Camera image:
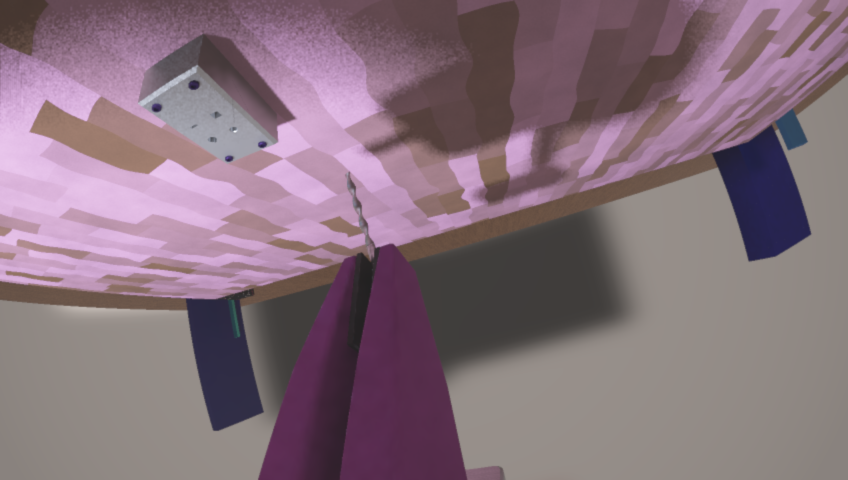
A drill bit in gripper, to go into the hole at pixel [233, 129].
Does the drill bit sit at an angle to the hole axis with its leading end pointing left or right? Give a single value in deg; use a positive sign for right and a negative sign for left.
-4.8
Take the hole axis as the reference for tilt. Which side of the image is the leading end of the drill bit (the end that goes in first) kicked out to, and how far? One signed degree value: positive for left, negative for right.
4.8°
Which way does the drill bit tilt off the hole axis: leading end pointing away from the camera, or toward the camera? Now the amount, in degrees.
Away, 5.2°
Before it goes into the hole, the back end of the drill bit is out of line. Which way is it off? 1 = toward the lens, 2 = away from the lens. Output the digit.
1
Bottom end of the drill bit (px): (347, 173)
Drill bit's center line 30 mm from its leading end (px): (371, 249)
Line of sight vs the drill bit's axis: 60.3°
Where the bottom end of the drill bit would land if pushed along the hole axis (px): (336, 109)
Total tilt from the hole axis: 7.1°
